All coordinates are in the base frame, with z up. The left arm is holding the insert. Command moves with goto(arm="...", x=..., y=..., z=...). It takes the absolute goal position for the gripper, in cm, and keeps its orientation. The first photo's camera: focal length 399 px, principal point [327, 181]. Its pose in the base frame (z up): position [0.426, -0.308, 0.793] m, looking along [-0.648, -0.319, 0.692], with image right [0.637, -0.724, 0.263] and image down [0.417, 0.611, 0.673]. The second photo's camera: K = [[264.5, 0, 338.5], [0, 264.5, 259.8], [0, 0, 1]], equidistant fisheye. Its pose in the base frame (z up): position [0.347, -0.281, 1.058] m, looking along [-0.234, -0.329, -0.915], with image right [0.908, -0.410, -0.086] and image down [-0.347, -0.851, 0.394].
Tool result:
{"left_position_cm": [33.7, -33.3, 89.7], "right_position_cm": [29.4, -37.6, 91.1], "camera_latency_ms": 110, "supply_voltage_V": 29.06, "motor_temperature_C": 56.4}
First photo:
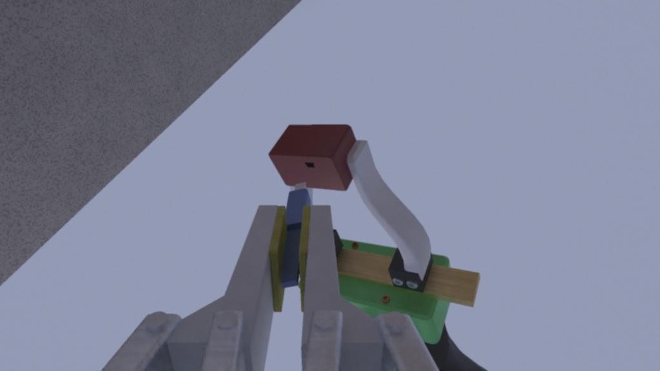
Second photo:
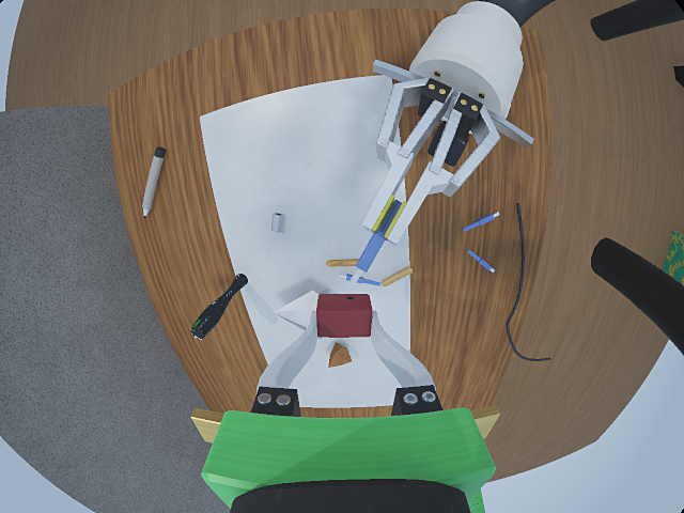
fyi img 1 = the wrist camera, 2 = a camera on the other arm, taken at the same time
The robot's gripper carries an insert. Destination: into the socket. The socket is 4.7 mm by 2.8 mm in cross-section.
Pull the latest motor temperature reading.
56.4 C
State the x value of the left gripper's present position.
33.7
